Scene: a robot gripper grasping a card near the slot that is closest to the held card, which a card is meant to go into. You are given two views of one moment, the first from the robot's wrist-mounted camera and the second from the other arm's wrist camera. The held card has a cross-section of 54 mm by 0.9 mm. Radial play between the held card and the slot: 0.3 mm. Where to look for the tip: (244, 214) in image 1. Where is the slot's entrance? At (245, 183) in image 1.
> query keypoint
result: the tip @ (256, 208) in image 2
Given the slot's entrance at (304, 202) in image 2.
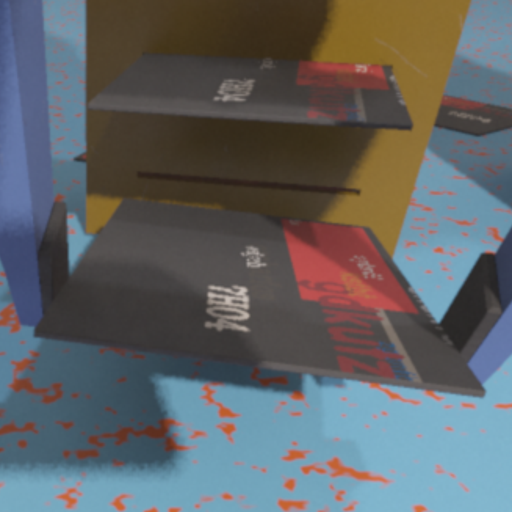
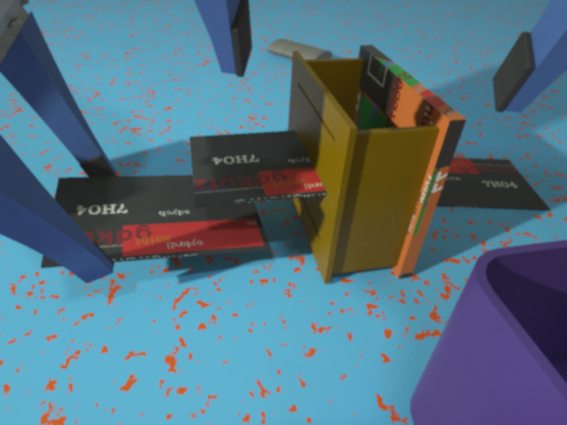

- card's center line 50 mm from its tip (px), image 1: (248, 278)
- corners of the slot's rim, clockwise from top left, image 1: (140, 171), (357, 188), (355, 195), (140, 178)
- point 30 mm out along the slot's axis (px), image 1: (234, 225)
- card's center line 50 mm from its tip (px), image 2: (144, 213)
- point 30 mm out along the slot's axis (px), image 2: (243, 207)
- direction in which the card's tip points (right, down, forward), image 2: [0.95, -0.04, 0.32]
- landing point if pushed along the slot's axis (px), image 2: (305, 203)
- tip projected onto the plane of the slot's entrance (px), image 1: (252, 181)

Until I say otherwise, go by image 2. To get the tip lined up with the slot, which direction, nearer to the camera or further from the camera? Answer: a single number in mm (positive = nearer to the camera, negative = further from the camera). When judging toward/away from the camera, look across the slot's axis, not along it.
-2

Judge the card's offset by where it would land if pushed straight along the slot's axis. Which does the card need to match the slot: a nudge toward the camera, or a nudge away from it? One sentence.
It needs a nudge away from the camera.

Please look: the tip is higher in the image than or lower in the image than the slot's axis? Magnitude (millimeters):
lower, 1 mm

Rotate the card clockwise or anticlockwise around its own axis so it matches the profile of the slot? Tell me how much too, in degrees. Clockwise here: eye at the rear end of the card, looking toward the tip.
anticlockwise, 3 degrees

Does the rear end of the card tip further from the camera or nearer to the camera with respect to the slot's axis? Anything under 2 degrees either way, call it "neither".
nearer

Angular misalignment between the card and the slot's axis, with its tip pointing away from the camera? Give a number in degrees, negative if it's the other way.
8

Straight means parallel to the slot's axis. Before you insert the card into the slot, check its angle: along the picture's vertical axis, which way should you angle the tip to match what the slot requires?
Up

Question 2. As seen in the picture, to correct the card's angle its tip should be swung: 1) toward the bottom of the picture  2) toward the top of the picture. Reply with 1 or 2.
2

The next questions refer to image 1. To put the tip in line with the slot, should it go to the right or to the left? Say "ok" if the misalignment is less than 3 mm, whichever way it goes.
ok

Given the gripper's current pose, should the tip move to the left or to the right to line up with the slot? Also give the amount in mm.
left, 2 mm
